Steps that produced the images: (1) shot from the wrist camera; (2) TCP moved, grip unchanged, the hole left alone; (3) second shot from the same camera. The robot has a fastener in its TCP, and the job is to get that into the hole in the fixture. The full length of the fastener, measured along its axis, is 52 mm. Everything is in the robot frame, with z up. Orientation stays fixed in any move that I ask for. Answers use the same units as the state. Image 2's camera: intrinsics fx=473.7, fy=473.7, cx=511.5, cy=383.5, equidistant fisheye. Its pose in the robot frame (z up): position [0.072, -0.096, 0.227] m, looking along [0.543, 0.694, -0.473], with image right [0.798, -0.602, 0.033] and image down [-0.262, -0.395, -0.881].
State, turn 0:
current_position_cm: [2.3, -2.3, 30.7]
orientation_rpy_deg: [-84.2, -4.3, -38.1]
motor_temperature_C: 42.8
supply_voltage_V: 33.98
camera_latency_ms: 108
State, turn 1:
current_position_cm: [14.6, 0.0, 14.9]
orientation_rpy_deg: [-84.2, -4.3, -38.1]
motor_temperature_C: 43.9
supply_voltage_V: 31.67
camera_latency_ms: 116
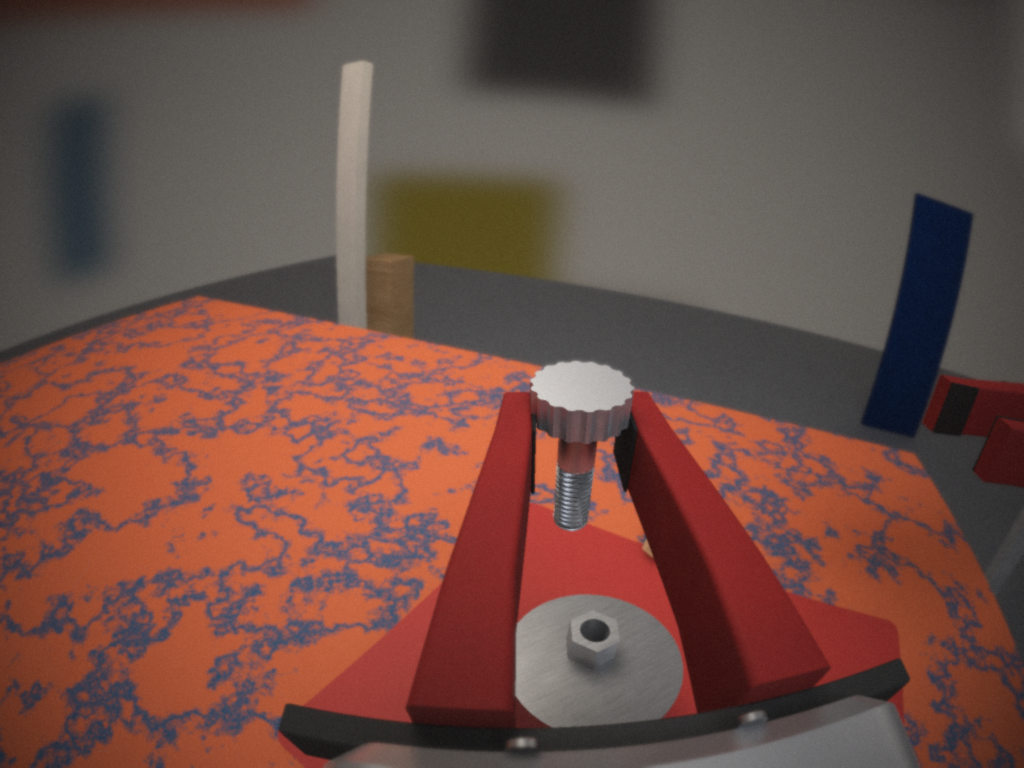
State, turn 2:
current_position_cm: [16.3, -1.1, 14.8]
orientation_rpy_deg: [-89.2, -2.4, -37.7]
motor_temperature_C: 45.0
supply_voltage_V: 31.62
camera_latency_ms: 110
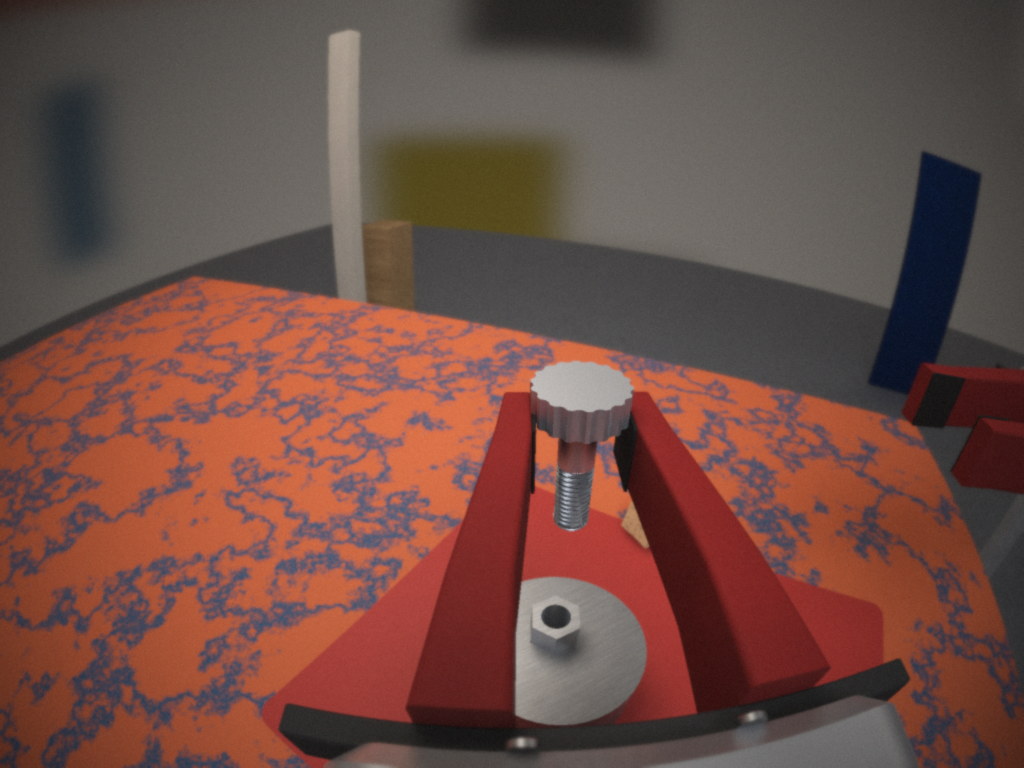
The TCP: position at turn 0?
[2.3, -2.3, 30.7]
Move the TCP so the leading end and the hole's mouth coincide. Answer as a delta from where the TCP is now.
[0.4, 0.2, -6.5]
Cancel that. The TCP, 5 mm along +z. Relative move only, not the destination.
[0.0, 0.0, 0.5]
